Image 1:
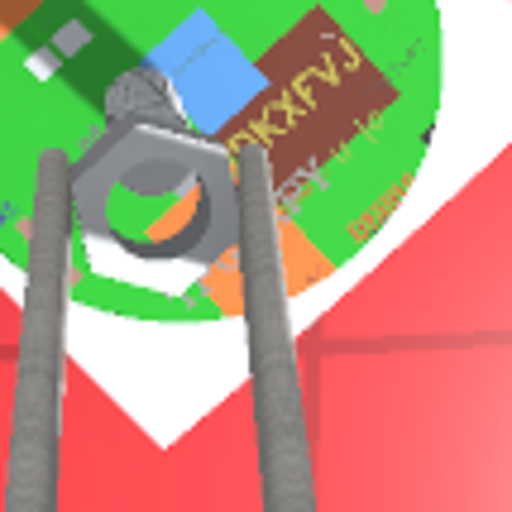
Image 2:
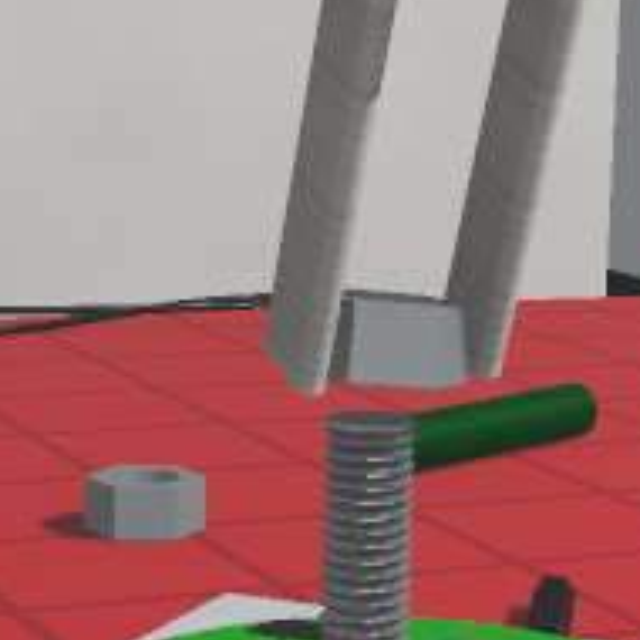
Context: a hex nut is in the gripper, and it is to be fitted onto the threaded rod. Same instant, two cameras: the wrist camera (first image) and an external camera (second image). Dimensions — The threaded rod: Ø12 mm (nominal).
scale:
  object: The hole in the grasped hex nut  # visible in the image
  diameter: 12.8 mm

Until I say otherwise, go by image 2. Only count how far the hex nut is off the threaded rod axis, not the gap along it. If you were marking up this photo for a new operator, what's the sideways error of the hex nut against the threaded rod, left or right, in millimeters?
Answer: Right, 1 mm
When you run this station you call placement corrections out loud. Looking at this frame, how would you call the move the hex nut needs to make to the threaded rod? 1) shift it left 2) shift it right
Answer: 1
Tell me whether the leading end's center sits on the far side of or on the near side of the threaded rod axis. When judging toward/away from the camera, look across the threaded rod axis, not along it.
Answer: Near side
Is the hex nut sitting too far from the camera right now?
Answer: No
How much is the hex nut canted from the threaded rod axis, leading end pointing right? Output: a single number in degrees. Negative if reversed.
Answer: -3.8
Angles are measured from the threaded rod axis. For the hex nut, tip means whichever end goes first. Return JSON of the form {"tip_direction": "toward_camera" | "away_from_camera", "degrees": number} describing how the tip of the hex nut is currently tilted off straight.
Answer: {"tip_direction": "toward_camera", "degrees": 3.5}
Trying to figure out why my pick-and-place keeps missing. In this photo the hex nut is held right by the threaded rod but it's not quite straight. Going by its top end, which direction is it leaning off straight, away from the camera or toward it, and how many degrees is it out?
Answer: Away from the camera, 3.5°
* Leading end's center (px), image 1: [148, 193]
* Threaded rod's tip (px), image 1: [151, 154]
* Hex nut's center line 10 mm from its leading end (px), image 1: [158, 210]
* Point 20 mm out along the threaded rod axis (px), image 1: [157, 188]
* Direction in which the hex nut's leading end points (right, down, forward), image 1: [-0.13, 0.00, 0.99]
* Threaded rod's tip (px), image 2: [370, 417]
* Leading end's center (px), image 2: [381, 378]
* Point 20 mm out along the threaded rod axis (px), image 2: [375, 262]
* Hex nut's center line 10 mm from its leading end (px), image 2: [389, 299]
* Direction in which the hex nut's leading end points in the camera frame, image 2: [-0.10, 0.99, 0.11]
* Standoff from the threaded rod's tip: 6 mm
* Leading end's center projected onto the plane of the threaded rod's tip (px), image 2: [380, 423]
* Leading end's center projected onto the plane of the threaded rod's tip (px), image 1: [147, 183]
